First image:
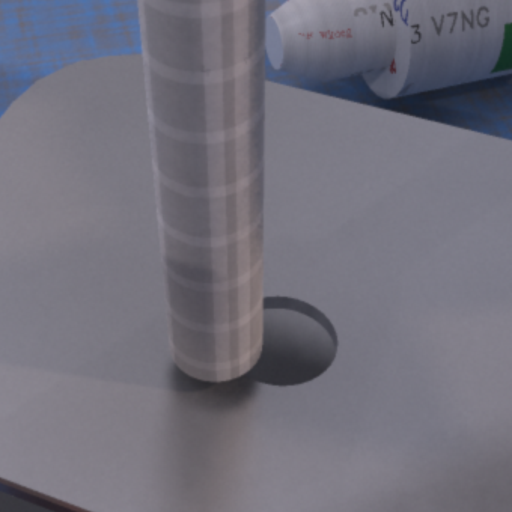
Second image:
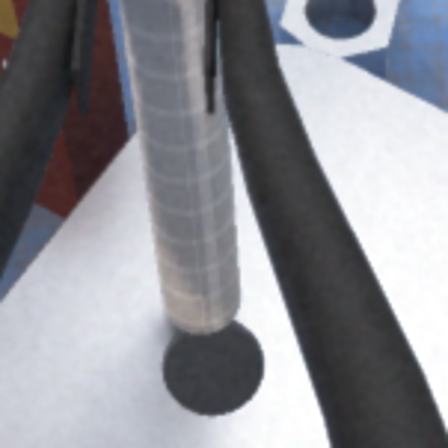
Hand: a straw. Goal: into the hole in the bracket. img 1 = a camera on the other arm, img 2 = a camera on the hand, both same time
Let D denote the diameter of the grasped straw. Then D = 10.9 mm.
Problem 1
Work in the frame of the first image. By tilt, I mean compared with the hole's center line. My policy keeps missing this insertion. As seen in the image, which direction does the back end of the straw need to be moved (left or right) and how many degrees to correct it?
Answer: Right, 3 degrees

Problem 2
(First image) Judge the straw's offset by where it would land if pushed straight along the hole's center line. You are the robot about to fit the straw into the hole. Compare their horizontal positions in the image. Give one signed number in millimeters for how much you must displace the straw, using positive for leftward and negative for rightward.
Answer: -8 mm

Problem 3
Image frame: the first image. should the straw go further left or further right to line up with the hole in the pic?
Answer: further right

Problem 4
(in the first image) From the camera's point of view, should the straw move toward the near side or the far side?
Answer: Toward the far side.

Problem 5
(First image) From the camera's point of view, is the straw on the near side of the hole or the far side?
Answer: The near side.

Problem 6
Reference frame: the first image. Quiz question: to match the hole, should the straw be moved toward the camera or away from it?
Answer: Away from it
